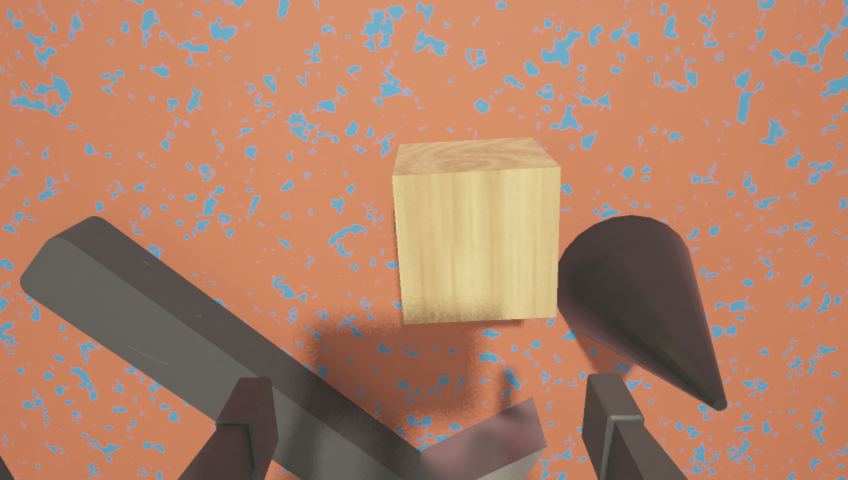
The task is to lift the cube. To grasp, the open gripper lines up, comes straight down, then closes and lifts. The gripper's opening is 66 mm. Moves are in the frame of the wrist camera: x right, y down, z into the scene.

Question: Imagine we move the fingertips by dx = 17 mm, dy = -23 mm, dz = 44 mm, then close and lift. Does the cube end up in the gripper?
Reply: No

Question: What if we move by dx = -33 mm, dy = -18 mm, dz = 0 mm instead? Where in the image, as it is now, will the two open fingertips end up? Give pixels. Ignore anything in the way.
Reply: (120, 327) and (428, 323)

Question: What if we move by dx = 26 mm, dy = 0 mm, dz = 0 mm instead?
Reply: (395, 409) and (703, 406)

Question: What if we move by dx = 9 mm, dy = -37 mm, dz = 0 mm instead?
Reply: (315, 236) and (623, 232)
